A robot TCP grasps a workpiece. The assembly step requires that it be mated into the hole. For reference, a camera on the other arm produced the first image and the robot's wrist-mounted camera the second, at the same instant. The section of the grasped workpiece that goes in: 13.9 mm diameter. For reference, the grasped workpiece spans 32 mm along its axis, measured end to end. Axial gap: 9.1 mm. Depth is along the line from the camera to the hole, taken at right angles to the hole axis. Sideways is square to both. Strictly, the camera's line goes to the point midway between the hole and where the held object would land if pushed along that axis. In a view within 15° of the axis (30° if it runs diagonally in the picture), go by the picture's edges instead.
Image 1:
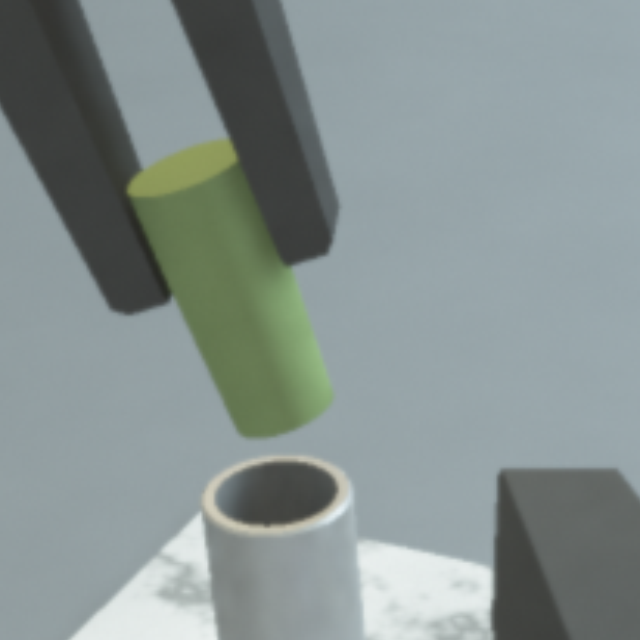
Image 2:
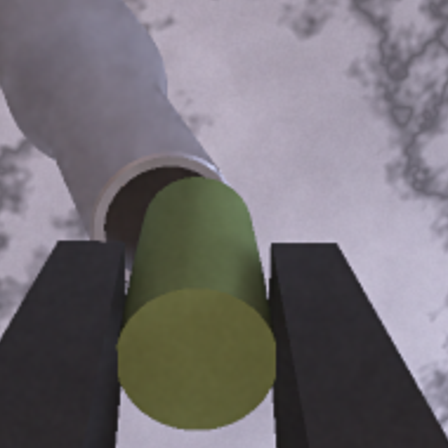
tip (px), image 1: (285, 411)
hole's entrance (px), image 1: (276, 492)
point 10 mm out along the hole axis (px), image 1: (268, 419)
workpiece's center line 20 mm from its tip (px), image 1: (225, 262)
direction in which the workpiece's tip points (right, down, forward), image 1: [0.34, 0.88, 0.33]
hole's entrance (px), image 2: (164, 223)
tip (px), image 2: (197, 227)
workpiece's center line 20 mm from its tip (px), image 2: (197, 303)
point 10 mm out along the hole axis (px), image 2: (185, 259)
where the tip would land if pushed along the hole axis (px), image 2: (178, 196)
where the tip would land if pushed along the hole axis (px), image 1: (291, 477)
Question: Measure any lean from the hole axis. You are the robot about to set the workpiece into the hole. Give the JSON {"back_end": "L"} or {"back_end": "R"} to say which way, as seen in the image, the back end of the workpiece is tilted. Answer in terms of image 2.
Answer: {"back_end": "L"}
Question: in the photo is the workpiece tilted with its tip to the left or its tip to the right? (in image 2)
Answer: right
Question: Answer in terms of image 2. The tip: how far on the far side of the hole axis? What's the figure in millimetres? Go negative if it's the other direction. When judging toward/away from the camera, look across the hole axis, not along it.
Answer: -2
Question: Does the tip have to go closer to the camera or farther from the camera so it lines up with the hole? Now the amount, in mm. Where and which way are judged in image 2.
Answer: 2 mm farther
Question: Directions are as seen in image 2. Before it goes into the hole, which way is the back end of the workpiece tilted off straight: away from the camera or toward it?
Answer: The back end is tilted 10° toward the camera.
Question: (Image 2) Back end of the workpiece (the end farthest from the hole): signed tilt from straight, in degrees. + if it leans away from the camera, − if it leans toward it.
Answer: -10°
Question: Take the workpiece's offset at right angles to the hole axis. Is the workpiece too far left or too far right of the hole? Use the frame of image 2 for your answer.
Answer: right
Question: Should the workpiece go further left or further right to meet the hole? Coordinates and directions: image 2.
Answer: left
